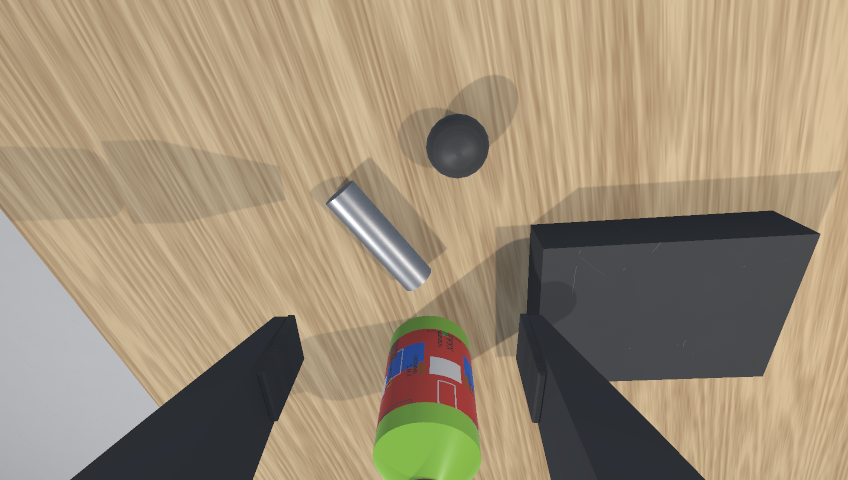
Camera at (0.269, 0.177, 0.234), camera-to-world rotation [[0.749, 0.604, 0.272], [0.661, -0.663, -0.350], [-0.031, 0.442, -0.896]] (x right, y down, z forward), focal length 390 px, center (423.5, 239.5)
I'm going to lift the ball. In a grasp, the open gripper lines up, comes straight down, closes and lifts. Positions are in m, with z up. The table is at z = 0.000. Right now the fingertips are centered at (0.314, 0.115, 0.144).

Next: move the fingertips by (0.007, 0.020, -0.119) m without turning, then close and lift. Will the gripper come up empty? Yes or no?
Yes

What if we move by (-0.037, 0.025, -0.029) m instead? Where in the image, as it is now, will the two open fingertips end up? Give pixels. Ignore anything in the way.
(275, 166) and (479, 161)

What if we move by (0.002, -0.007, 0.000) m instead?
(292, 354) and (504, 354)

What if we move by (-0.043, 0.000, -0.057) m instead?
(255, 184) and (416, 181)

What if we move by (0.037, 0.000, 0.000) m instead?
(395, 398) and (597, 398)
